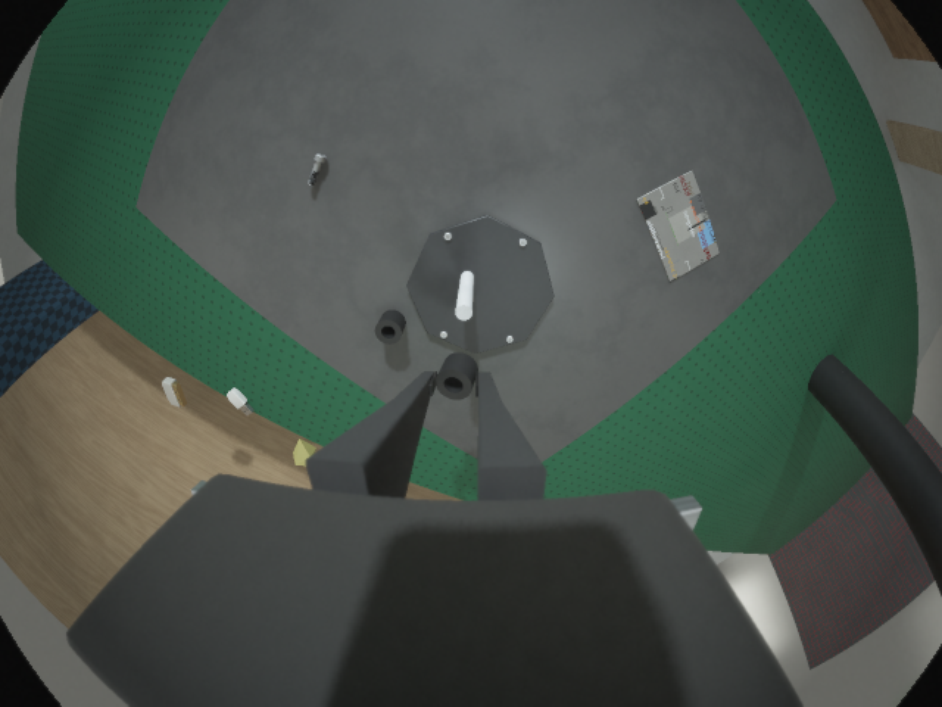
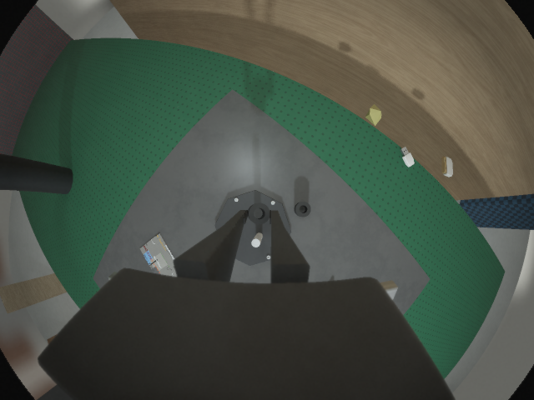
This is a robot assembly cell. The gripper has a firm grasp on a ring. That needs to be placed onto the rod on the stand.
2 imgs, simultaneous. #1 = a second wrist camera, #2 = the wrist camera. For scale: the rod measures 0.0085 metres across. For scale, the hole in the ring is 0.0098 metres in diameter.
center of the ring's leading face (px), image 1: x=461, y=367
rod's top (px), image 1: x=463, y=312
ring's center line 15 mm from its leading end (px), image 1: x=453, y=383
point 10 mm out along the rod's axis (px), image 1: x=463, y=321
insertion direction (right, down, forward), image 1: [0.00, -0.54, 0.84]
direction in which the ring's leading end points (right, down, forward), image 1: [0.19, -0.53, 0.83]
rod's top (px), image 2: x=255, y=243
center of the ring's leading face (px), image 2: x=257, y=213
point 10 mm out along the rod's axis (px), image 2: x=254, y=244
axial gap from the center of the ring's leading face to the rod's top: 5.1 mm
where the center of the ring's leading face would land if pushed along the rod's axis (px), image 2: x=257, y=213
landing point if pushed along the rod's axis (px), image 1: x=461, y=361

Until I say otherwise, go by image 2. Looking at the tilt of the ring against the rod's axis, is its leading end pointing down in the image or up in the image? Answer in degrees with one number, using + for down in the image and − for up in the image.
0

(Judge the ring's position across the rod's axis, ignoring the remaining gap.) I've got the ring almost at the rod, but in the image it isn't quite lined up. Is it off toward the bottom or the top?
top

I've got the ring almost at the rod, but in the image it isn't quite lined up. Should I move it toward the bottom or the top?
bottom

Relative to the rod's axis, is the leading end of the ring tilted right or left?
left

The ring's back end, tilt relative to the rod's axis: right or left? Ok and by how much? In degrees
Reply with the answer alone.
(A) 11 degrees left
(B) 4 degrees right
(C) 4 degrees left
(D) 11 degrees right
D
